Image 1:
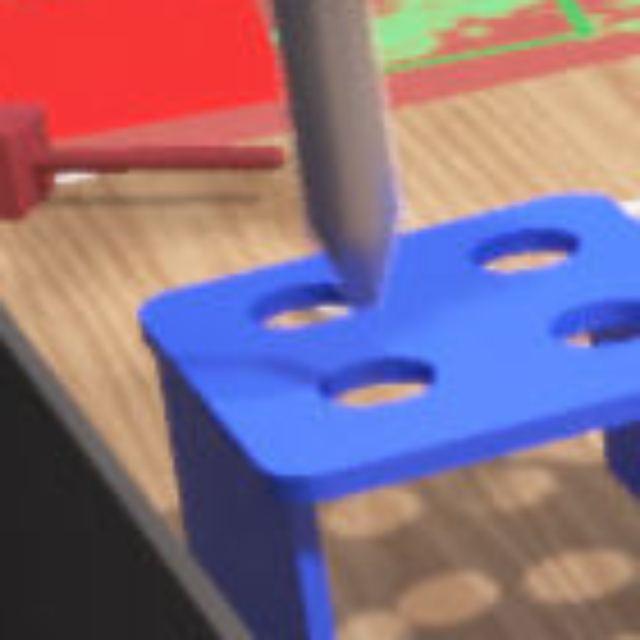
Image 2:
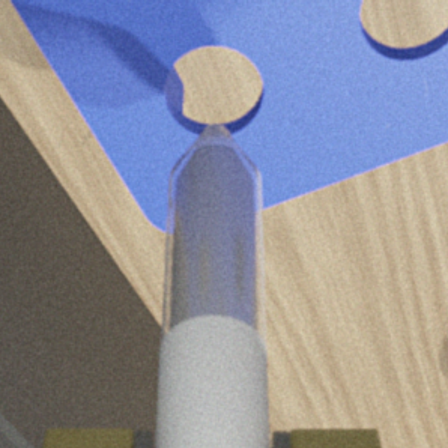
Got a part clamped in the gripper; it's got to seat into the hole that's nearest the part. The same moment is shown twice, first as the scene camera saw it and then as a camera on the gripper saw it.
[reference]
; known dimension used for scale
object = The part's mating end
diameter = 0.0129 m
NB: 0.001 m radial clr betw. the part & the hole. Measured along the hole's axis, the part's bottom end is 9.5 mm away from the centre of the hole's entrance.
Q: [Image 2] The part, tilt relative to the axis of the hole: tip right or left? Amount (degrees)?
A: 0°
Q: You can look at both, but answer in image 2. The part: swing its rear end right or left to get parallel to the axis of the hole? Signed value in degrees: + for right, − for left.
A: 0
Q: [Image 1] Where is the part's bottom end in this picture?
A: [367, 309]
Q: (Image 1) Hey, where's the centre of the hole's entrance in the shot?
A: [377, 381]
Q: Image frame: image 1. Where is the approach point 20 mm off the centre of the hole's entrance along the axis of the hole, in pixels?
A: [354, 229]
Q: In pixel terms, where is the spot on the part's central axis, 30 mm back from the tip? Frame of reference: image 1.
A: [331, 78]
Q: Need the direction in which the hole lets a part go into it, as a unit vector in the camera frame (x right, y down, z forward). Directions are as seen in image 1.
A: [0.15, 0.96, 0.23]
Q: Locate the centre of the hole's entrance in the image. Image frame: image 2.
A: [214, 93]
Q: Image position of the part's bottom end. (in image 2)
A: [215, 133]
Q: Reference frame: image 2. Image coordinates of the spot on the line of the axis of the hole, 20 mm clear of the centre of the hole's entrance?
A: [214, 179]
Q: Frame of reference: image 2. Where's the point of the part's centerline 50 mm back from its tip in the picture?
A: [213, 396]
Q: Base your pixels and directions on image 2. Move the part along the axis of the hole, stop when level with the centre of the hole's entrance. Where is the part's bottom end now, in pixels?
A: [215, 93]
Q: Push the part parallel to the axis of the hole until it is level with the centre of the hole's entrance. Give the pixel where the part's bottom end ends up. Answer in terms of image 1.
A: [378, 381]
